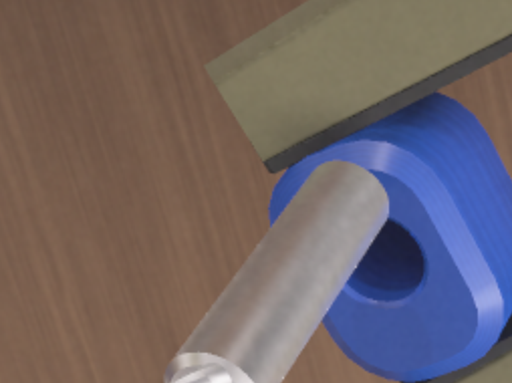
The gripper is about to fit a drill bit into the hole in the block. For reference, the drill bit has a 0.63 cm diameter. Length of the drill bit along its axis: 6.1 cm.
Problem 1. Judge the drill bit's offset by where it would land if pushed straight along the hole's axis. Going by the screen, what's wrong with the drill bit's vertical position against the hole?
It's high
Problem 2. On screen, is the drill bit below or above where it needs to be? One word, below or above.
above
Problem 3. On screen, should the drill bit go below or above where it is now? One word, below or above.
below
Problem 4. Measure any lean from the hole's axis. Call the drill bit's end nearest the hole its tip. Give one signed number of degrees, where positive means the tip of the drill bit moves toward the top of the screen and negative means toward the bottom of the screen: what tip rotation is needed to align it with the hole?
-9
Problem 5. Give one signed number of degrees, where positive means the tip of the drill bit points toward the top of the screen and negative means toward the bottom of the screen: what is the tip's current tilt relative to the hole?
9
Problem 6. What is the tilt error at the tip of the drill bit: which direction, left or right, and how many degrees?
Right, 5°
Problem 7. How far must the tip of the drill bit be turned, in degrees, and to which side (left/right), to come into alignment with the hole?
5 degrees, left
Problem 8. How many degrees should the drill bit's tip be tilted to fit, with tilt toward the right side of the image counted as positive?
-5°
